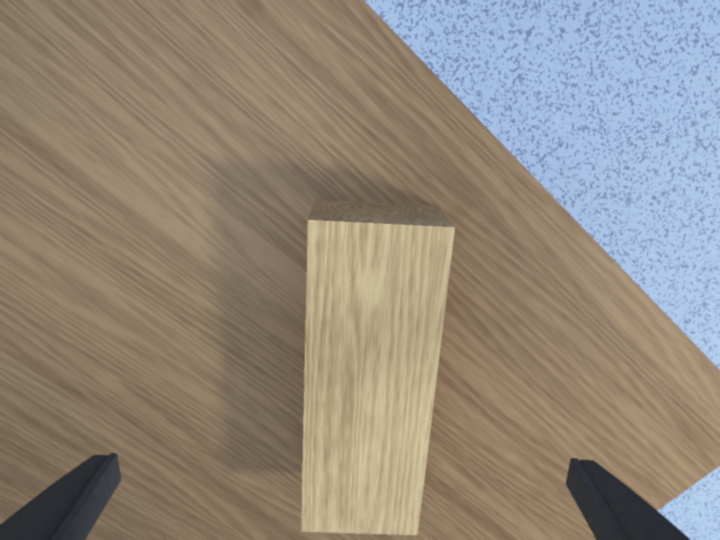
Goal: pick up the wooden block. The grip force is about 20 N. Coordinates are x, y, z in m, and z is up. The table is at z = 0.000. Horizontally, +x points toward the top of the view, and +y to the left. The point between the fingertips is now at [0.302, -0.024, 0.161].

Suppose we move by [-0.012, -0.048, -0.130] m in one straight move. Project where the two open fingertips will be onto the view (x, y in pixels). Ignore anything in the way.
[346, 293] and [553, 297]

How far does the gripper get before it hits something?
About 0.125 m
